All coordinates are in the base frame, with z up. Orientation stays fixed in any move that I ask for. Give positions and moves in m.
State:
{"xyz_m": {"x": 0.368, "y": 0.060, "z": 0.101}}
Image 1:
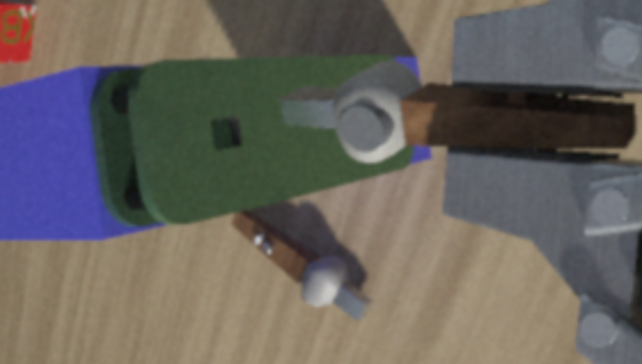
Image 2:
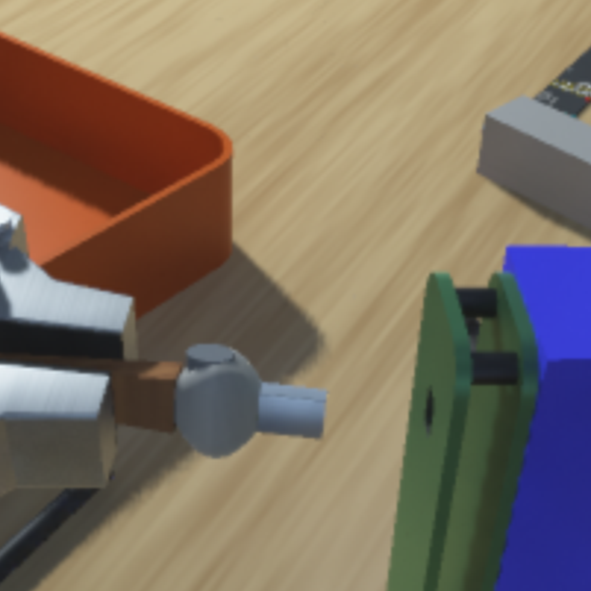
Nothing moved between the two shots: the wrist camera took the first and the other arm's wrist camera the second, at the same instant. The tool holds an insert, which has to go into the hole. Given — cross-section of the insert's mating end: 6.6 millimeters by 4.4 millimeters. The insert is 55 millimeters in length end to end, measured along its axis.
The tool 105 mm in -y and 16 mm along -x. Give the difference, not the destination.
{"x": -0.016, "y": -0.105, "z": 0.000}
